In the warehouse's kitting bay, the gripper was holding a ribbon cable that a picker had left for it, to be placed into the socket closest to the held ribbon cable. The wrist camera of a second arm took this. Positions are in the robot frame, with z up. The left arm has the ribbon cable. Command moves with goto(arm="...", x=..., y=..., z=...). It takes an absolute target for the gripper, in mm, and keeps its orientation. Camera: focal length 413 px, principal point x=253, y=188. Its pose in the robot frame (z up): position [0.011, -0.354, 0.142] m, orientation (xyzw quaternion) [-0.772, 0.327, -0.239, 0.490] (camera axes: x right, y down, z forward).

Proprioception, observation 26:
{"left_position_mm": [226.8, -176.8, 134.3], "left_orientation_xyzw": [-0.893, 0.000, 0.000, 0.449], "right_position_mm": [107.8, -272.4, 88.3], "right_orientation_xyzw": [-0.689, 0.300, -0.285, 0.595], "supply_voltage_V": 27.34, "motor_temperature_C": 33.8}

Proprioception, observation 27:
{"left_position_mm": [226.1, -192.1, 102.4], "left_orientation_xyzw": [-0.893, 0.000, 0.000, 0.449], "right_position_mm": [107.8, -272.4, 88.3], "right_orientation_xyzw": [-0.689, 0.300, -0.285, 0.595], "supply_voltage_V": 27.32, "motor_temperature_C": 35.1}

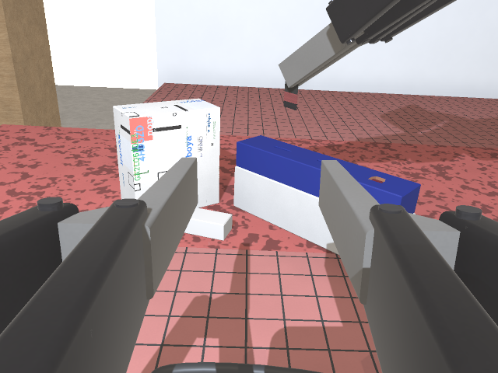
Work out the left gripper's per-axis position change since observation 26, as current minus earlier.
[-0.7, -15.3, -31.9]
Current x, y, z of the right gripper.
[107.8, -272.4, 88.3]
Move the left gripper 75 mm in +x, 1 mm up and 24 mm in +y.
goto(arm="left", x=301.1, y=-168.1, z=103.4)
